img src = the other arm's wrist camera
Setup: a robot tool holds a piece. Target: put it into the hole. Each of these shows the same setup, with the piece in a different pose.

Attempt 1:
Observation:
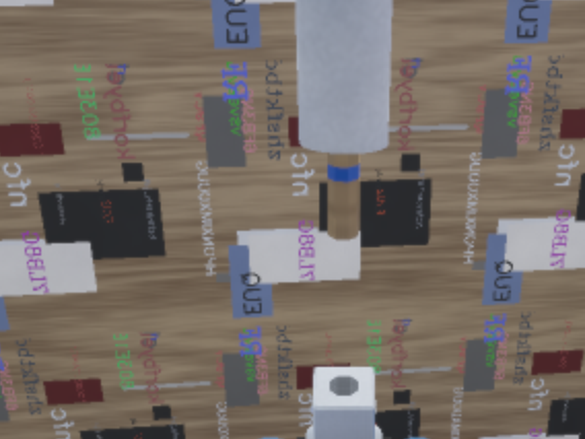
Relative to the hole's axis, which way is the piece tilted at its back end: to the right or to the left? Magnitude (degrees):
0.0 deg
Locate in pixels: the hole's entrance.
(343, 385)

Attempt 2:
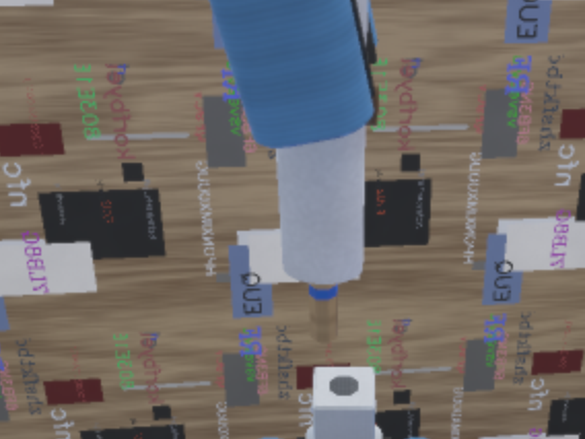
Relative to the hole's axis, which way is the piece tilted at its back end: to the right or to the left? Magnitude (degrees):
0.0 deg
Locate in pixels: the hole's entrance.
(343, 385)

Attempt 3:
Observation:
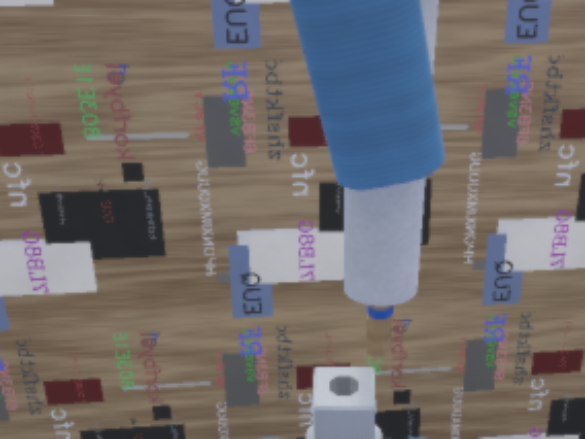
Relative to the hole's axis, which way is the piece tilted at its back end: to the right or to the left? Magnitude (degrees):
0.0 deg
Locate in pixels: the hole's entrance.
(343, 385)

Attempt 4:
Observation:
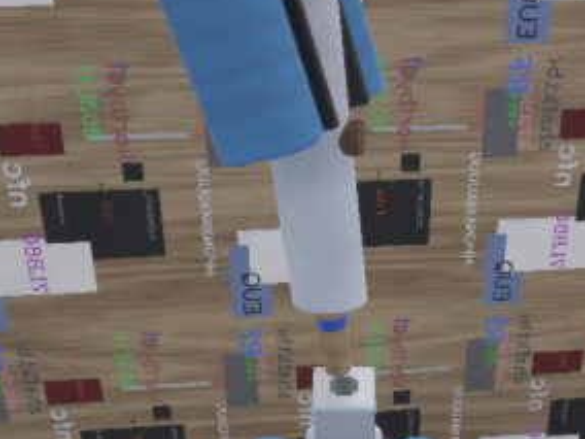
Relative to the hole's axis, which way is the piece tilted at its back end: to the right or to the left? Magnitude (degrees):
Left, 5.8 deg
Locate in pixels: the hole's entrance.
(343, 385)

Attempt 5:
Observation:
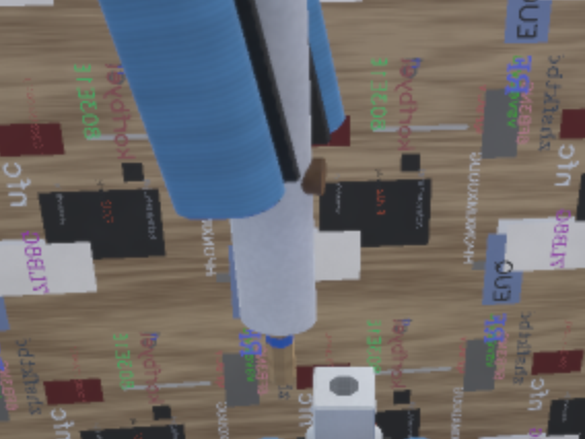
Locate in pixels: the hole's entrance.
(343, 385)

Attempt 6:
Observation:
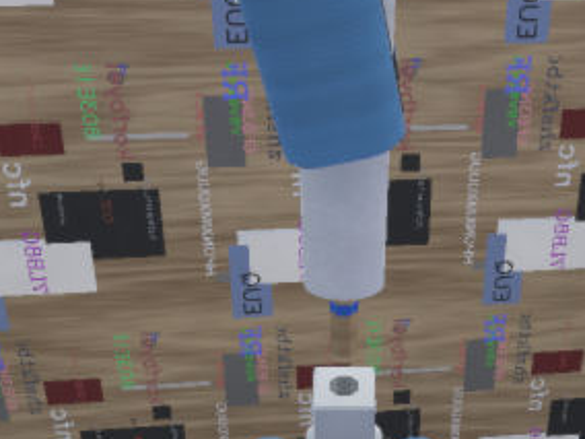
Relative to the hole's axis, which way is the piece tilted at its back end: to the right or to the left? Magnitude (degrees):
0.0 deg
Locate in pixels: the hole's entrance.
(343, 385)

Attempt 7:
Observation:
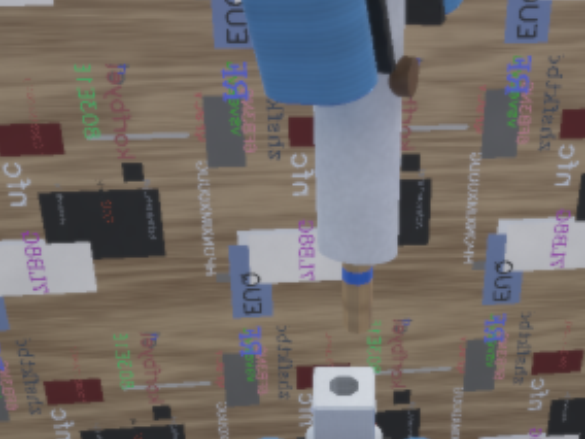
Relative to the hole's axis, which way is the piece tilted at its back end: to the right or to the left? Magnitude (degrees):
Left, 0.6 deg
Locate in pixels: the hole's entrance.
(343, 385)
